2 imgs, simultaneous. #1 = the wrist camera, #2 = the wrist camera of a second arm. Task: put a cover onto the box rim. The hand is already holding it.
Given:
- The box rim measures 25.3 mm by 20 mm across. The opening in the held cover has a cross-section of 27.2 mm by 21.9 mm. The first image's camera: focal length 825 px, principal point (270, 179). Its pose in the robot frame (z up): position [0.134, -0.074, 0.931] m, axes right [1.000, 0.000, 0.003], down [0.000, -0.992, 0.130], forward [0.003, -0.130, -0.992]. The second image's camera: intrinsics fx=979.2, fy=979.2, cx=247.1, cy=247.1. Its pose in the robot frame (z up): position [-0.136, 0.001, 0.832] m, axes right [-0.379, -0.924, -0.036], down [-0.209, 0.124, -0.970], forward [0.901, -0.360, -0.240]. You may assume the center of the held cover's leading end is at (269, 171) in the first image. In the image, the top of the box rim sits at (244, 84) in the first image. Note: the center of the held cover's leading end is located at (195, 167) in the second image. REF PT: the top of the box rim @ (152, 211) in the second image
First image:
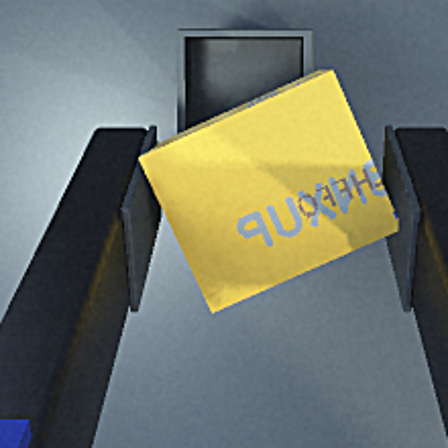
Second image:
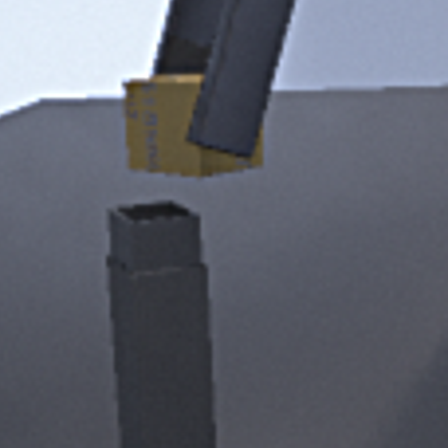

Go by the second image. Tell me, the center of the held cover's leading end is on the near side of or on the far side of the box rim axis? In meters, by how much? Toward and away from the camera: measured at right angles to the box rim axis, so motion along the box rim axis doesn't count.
far side, 0.009 m
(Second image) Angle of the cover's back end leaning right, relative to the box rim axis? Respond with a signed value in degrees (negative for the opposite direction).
0
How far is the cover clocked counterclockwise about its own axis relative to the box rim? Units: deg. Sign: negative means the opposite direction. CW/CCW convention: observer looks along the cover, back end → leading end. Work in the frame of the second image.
24
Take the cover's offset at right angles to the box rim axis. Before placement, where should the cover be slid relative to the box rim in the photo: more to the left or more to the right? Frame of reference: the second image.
It should be slid more to the left.
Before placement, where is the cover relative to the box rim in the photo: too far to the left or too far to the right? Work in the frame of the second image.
It's too far to the right.
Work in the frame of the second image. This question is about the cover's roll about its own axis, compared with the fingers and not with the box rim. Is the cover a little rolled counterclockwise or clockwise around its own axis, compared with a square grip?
counterclockwise
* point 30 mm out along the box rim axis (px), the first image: (238, 87)
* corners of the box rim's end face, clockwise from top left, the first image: (175, 30), (311, 30), (311, 137), (177, 137)
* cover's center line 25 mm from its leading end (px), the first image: (271, 192)
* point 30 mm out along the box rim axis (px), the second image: (146, 105)
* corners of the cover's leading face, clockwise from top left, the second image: (128, 169), (191, 158), (263, 166), (200, 178)
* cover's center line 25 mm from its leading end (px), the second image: (191, 81)
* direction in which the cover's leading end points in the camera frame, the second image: [0.04, 0.97, 0.23]
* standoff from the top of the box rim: 0.010 m
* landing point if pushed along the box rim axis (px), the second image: (197, 202)
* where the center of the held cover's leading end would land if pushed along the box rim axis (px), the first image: (269, 165)
